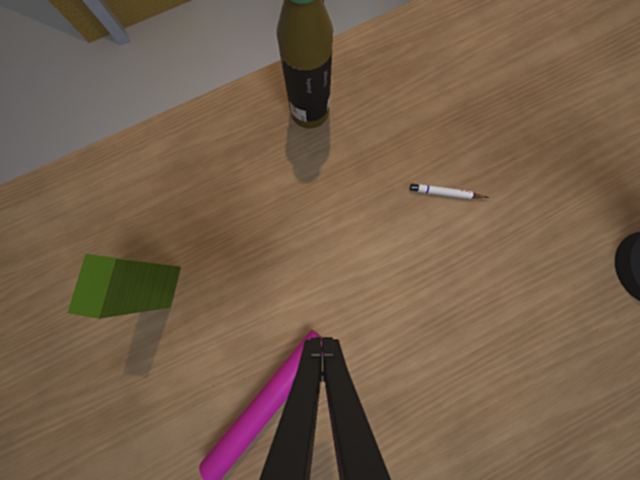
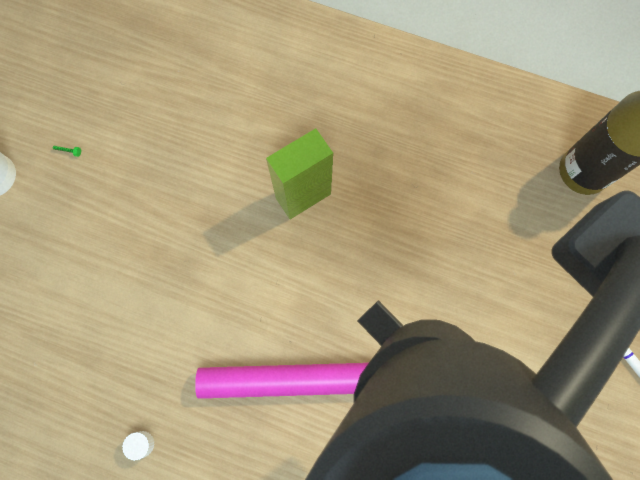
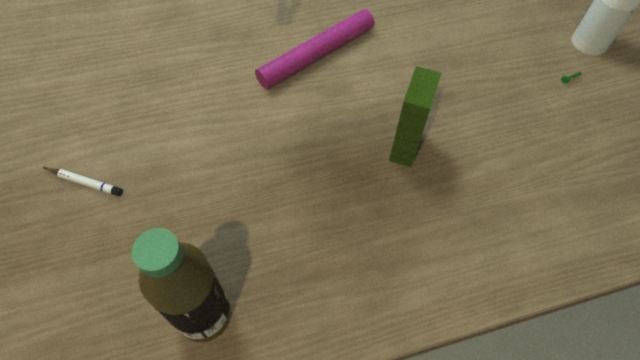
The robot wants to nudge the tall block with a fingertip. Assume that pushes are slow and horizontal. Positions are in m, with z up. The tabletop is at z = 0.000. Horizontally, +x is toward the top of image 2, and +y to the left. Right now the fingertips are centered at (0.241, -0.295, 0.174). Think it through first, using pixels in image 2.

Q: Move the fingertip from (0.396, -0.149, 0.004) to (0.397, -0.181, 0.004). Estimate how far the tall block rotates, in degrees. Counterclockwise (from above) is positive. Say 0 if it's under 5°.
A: Center of mass: (301, 178)
Path: (255, 196) to (288, 195)
The line of the push goes through the center of mass.
That leaves almost no lever to turn it.
Answer: 0
